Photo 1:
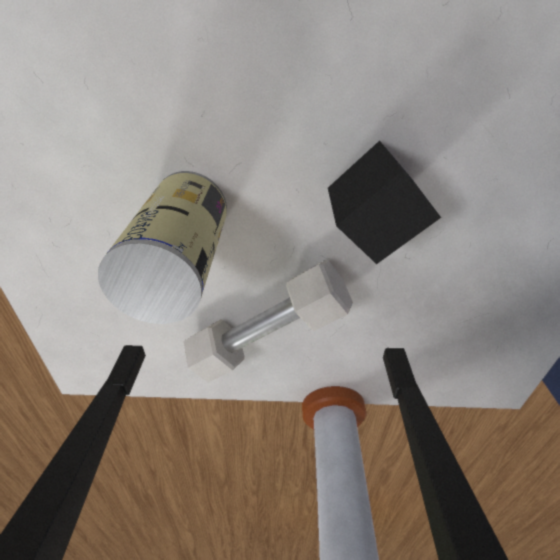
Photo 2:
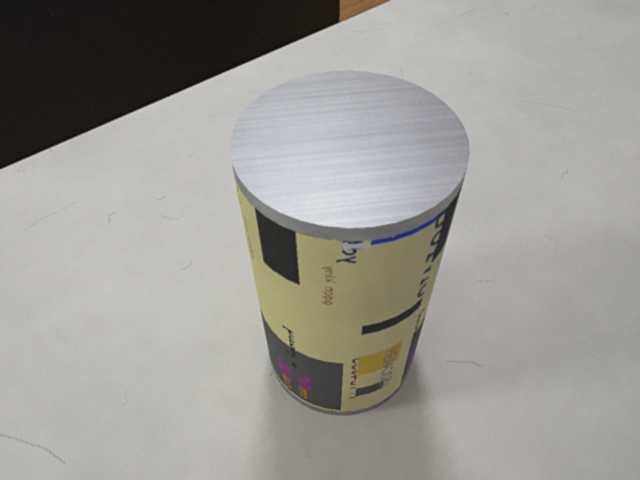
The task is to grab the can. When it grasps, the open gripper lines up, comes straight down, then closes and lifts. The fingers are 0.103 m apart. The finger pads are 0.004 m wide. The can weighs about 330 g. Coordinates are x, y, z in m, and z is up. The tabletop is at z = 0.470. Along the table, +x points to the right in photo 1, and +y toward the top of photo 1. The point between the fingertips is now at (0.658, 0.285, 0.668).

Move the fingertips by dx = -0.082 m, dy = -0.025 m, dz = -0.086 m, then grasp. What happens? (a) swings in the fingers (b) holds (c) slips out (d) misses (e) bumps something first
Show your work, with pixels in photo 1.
Open fingertips: (74, 276) and (226, 277)
Their height above the table: 0.112 m
Way in: clear.
The fingers overlap it by 0.010 m from their tips.
Width at the pads: 0.065 m
Once gripped, the pads press on it head-on.
Weight: about 330 g
Center of mass: (174, 239), 0.003 m horizontally from the middle of where it's gripped
The pads can hold that.
Answer: b
